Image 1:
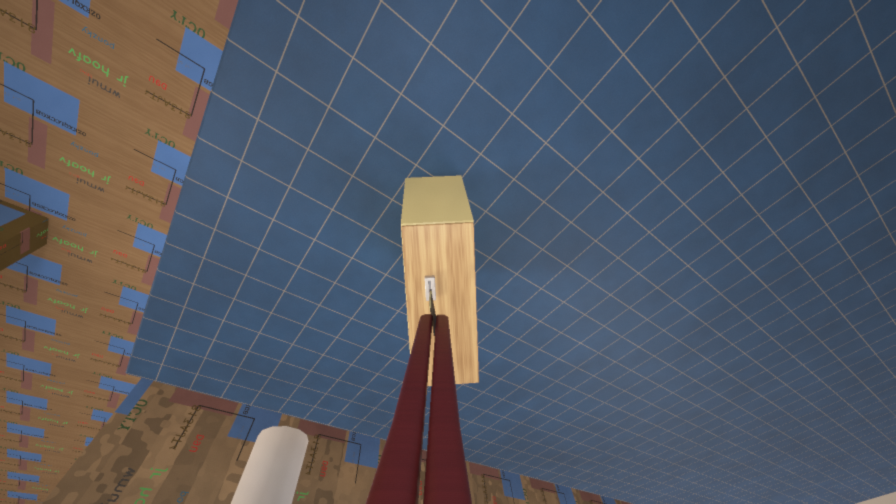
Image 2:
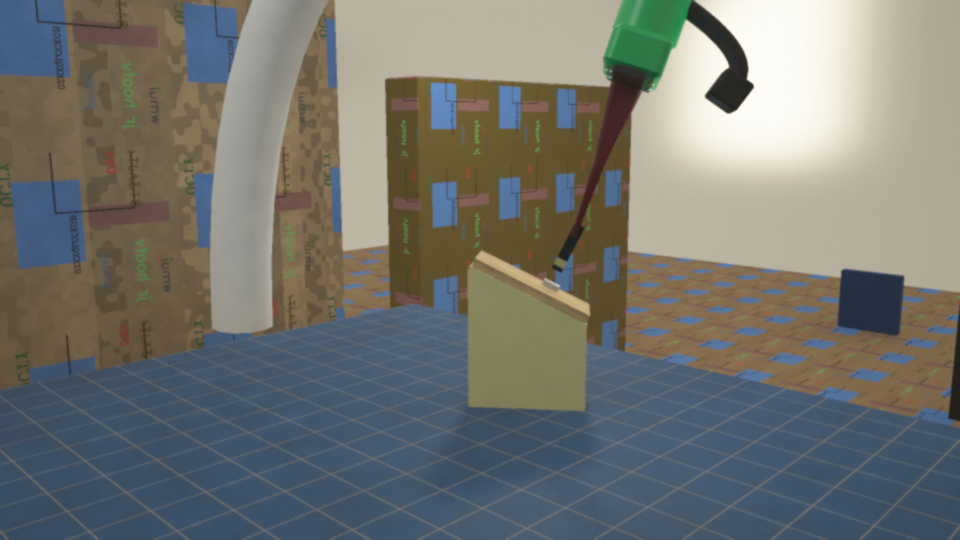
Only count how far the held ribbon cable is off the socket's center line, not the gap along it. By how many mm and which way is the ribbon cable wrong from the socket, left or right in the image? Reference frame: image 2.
1.3 mm left
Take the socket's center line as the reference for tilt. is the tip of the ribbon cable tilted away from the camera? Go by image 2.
yes
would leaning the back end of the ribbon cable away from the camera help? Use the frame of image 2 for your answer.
yes
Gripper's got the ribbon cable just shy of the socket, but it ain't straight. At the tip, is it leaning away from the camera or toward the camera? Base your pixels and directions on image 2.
Away
